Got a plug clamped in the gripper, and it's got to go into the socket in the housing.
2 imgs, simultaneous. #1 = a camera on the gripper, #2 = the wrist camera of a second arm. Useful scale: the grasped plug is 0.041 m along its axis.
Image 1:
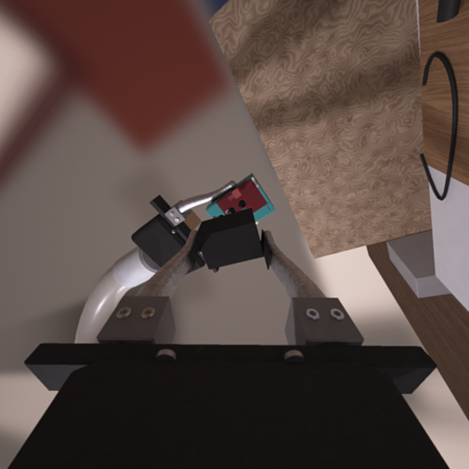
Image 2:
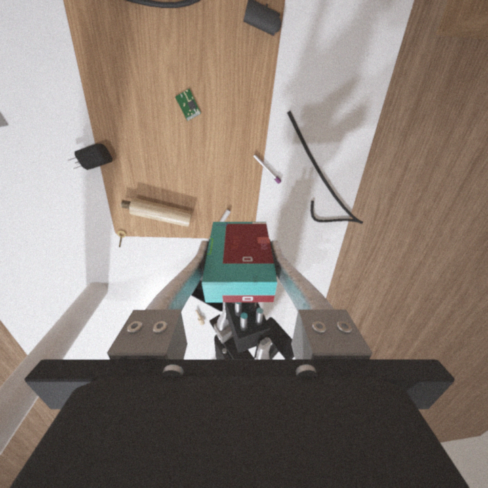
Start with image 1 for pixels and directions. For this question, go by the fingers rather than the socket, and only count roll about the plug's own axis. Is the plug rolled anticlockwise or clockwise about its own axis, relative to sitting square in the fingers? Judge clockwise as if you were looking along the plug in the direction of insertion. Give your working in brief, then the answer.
Across its leading end, its midline runs from [215, 225] to [248, 216]
Square in the fingers, that would run from [214, 221] to [248, 221]
So it's rolled about 17° anticlockwise
Answer: Anticlockwise
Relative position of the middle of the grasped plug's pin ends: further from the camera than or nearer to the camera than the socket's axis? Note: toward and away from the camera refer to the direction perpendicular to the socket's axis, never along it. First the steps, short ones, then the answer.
Image 1: leading end at [231, 221], socket at [235, 215]
Image 2: leading end at [246, 299], socket at [236, 275]
Let g be the gap along the axis, d the offset away from image 1's camera, and s the offset to the right in image 1
s ≈ -3.1 mm
In image 1 it looks 4.4 mm out along the axis: 0.36 g + 0.93 d + 0.02 s = 4.4
In image 2 it looks 17.6 mm out along the axis: 0.65 g + 0.44 d - 0.61 s = 17.6
Solving: g = 28.3 mm, d = -6.2 mm
Answer: Nearer
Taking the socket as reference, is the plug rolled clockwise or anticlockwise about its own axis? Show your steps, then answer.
Across its leading end, its midline runs from [215, 225] to [248, 216]
Matched to the socket, that would run from [218, 230] to [245, 212]
So it's rolled about 19° clockwise
Answer: Clockwise
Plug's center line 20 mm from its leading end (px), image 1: [231, 232]
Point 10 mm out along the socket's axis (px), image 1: [235, 219]
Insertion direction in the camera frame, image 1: [0.03, -0.45, 0.89]
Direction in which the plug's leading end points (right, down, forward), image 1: [0.03, -0.45, 0.89]
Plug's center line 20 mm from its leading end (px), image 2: [245, 313]
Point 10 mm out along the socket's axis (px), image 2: [236, 284]
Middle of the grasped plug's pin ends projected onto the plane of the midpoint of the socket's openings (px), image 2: [247, 273]
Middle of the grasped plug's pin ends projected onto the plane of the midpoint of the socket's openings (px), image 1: [232, 209]
